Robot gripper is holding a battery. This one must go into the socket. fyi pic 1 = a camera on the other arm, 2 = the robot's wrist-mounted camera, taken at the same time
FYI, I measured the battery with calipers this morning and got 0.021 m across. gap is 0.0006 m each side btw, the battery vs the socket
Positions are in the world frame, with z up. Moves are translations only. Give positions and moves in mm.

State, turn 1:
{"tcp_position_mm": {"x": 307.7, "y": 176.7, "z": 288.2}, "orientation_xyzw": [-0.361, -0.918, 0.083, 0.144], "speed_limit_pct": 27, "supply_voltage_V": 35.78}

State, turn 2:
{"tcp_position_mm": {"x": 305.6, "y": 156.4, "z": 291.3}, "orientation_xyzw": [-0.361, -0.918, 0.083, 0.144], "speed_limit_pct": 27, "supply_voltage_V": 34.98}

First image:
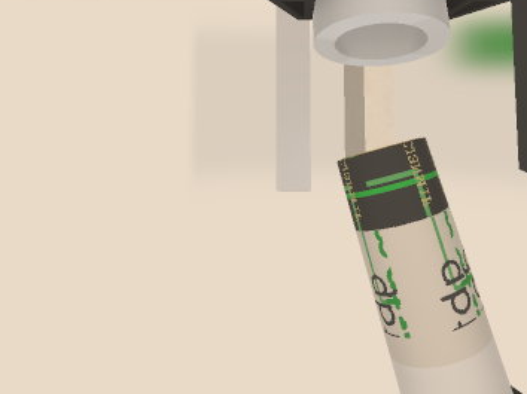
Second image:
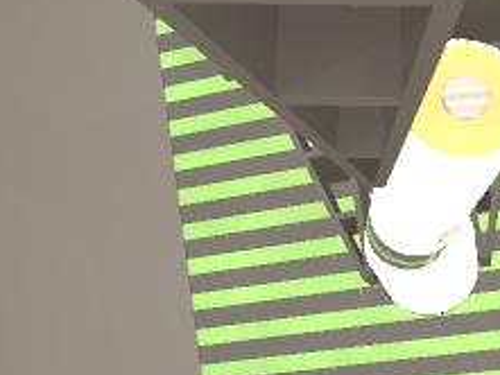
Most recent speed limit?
27%
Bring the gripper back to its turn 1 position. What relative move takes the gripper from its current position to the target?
{"x": 2.1, "y": 20.3, "z": -3.1}
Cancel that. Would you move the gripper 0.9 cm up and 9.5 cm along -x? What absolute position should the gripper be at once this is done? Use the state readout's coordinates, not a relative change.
{"x": 210.6, "y": 156.4, "z": 300.3}
